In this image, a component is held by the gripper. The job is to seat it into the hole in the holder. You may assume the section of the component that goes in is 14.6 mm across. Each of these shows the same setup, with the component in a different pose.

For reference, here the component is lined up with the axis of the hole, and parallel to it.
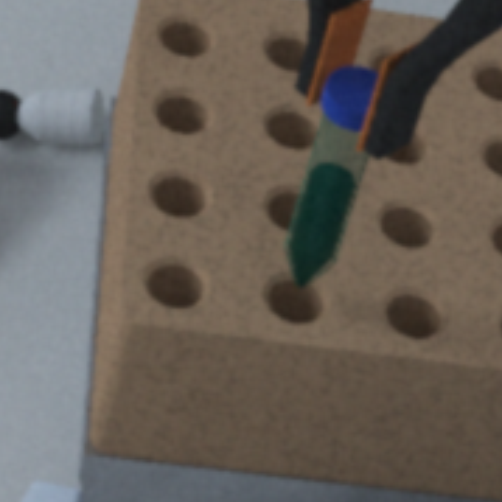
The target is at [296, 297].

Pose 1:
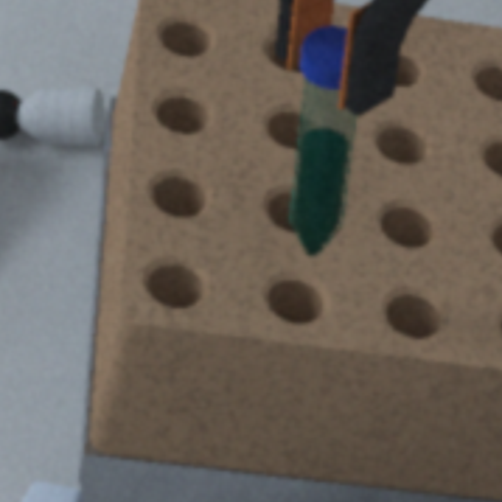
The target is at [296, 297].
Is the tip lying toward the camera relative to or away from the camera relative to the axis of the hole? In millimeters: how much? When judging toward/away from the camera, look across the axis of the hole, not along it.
away, 3.4 mm

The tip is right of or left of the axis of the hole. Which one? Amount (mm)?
right, 0.6 mm

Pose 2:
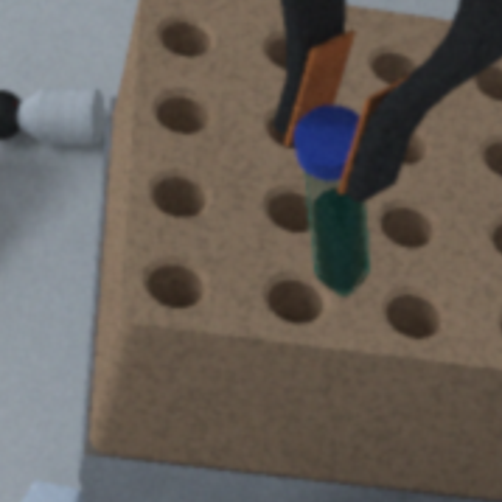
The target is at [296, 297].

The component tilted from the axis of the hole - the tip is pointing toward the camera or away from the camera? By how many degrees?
away, 15°

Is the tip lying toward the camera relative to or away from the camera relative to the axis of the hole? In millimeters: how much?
toward, 13.4 mm

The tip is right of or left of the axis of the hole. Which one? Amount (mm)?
right, 11.7 mm

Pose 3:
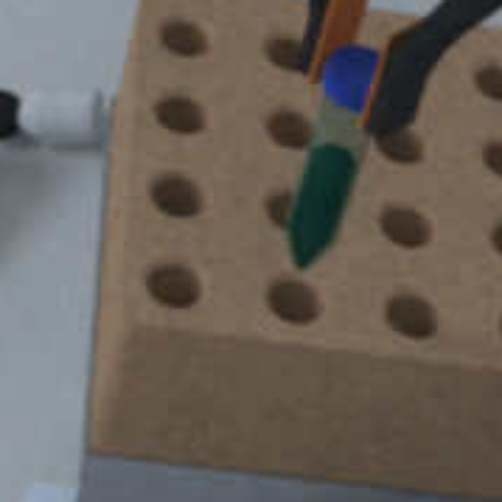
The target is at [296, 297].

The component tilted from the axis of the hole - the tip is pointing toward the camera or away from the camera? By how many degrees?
0°

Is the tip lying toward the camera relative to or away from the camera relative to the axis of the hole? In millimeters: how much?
toward, 4.2 mm

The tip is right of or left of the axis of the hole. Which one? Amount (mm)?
left, 1.4 mm

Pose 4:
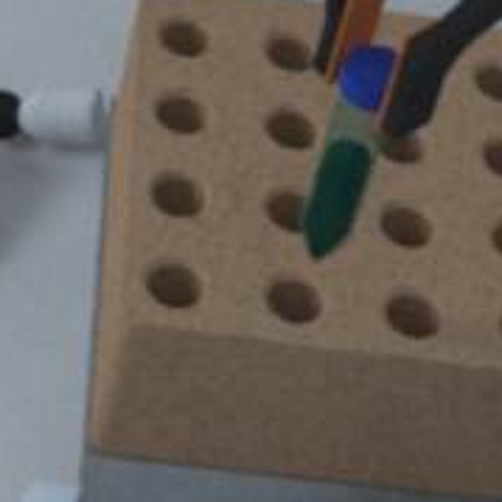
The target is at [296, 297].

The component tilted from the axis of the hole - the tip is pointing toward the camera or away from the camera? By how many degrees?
away, 3°

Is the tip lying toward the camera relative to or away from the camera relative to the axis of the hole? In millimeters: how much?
away, 1.1 mm

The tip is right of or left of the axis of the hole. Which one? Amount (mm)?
right, 1.7 mm

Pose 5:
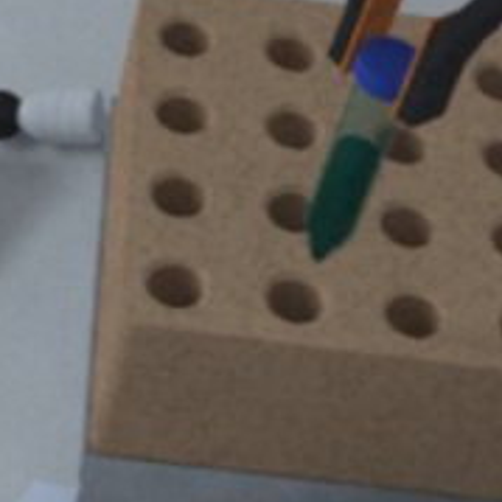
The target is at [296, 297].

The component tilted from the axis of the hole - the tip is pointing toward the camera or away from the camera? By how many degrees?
toward, 2°

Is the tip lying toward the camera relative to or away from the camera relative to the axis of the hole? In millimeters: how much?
toward, 0.9 mm

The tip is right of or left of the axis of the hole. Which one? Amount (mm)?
right, 2.0 mm

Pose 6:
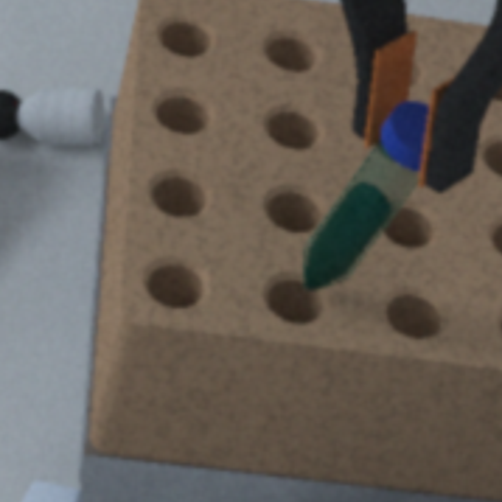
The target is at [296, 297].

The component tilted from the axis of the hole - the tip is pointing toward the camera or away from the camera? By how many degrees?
away, 3°

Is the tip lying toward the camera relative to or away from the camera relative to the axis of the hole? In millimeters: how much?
away, 2.7 mm

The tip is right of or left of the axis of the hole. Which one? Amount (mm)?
right, 2.3 mm

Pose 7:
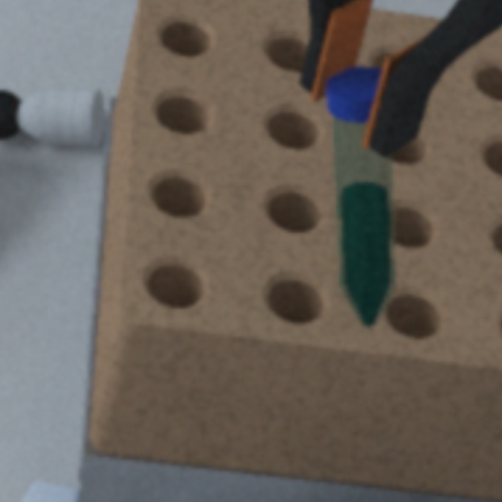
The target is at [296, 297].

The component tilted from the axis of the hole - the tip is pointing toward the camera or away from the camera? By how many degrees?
toward, 10°

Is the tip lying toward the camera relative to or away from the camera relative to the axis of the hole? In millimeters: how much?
toward, 12.0 mm

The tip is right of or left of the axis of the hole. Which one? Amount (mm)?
right, 20.7 mm
